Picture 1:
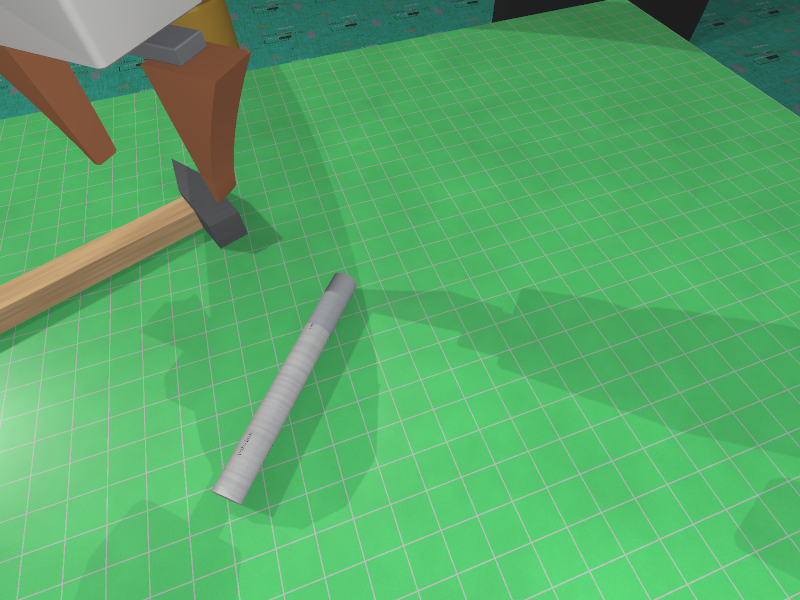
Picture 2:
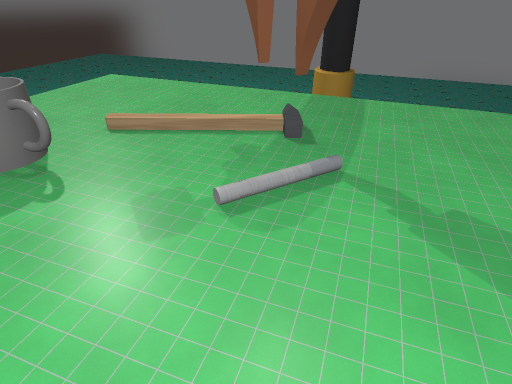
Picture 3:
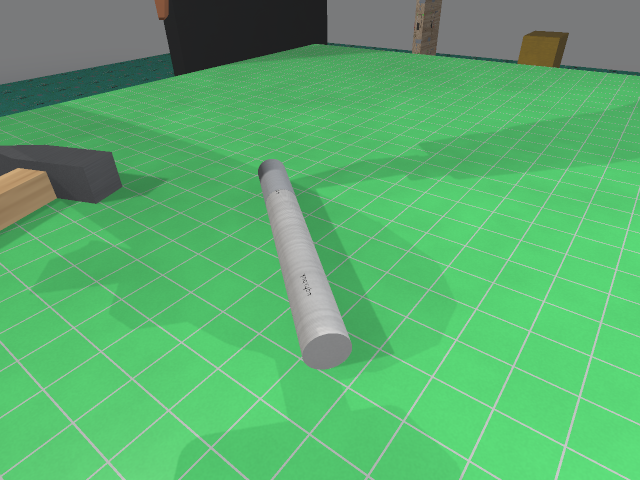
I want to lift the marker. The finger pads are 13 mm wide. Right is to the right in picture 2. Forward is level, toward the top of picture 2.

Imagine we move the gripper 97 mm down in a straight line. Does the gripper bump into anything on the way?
Yes.
